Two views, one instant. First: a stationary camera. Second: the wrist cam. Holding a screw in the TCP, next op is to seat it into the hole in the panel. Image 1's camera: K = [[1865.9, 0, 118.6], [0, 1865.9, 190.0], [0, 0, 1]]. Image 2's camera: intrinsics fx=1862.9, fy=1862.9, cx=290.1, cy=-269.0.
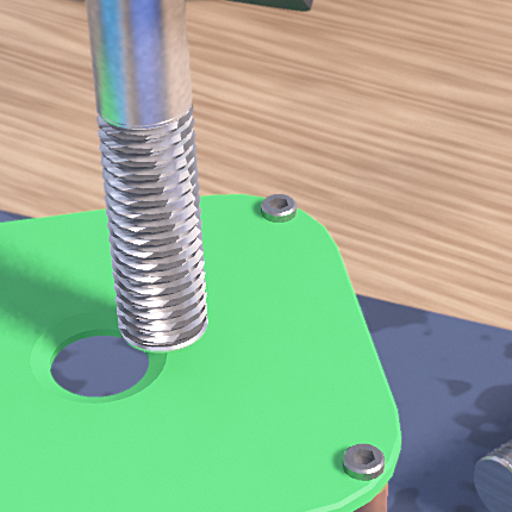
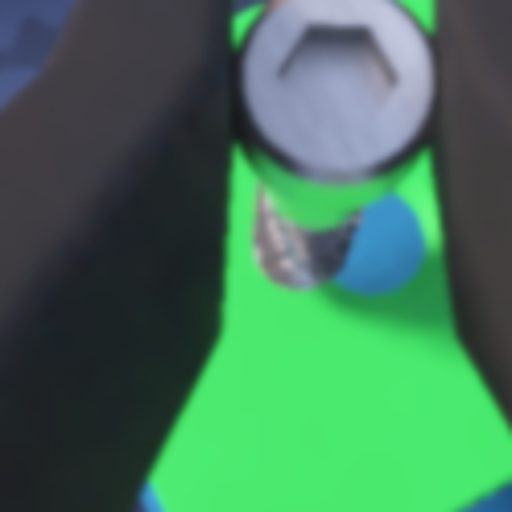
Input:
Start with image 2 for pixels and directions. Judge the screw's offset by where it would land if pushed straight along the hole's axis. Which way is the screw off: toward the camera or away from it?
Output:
Toward the camera, 2.5 mm.
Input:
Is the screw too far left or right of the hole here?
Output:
left
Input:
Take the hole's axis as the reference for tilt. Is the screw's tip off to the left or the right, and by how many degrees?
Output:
The left, 3°
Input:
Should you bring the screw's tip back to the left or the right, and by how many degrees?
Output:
The right, 3°
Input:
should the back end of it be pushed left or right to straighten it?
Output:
left
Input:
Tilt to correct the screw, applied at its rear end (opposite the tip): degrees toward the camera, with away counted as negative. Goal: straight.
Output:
-3°
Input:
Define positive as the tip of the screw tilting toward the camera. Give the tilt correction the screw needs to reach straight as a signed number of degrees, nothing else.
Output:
3
